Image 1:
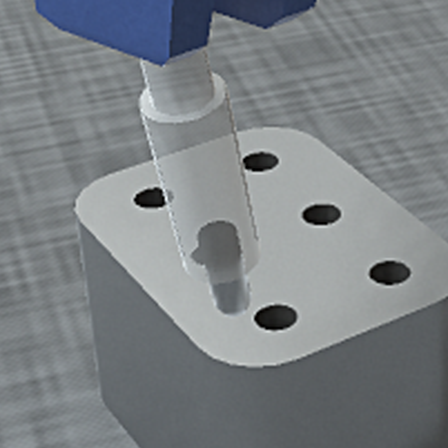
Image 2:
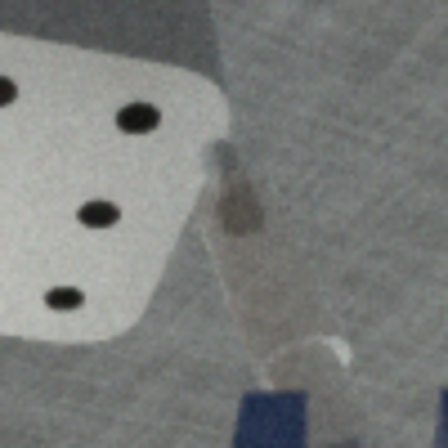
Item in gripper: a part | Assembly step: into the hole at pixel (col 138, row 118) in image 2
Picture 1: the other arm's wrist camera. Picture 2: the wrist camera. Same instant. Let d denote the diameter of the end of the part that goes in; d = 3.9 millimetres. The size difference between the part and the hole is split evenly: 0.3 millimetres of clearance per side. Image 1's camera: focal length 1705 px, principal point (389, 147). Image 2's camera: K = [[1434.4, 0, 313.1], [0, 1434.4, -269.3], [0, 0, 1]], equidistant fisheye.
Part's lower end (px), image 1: (235, 308)
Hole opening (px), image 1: (276, 317)
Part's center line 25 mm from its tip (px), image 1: (186, 109)
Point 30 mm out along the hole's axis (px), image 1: (259, 63)
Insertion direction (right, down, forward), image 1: [0.02, 0.86, 0.51]
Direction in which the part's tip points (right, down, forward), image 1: [0.12, 0.78, 0.61]
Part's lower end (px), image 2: (214, 147)
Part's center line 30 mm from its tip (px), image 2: (317, 398)
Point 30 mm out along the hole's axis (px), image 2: (164, 367)
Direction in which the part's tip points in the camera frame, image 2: [-0.32, -0.46, 0.83]
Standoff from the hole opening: 5.5 mm
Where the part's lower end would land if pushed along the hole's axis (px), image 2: (208, 107)
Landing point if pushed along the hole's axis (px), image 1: (238, 352)
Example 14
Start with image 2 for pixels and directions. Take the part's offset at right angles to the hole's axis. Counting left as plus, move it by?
6.8 mm
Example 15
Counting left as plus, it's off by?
-6.8 mm
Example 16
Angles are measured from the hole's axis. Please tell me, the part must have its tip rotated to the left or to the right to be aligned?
To the right.
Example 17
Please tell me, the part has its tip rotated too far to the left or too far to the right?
Too far to the left.
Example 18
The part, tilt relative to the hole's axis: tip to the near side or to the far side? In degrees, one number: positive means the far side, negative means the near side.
-1
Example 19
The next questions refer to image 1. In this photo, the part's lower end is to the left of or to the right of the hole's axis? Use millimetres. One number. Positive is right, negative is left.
-4.1
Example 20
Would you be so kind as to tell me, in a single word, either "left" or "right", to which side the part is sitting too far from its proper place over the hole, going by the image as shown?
left
